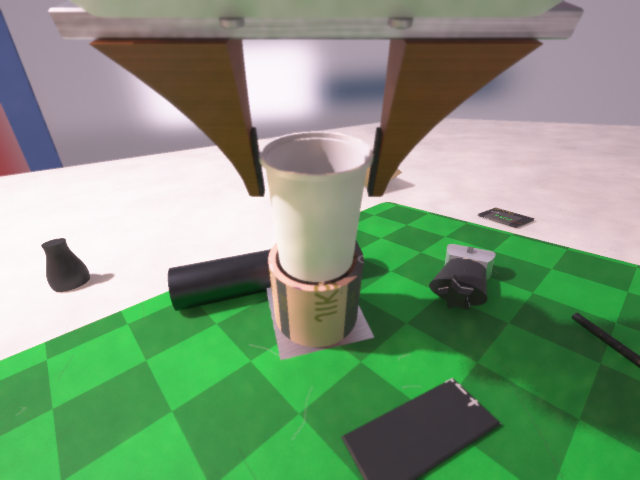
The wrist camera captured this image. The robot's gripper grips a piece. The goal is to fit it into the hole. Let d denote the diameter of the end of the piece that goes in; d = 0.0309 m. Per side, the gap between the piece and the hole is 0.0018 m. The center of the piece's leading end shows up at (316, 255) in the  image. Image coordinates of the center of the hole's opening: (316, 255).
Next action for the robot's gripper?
It's lined up and straight, so push it straight in.

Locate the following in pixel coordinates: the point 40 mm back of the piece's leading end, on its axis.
(316, 167)

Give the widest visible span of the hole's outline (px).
82 px

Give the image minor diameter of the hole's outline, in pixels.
53 px

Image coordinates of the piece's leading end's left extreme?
(279, 255)

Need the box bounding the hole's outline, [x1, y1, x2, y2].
[275, 232, 357, 285]

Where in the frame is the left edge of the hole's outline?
(275, 255)

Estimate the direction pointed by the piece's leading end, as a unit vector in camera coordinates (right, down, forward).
[0.00, 0.80, 0.59]

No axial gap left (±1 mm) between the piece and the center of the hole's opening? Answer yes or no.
yes

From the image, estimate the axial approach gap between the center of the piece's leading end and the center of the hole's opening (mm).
0.2 mm

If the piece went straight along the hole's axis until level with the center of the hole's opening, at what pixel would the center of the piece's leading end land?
(316, 255)

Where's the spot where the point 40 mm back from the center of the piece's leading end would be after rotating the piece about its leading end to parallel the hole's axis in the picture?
(316, 167)

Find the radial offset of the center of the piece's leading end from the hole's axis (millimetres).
0.0 mm
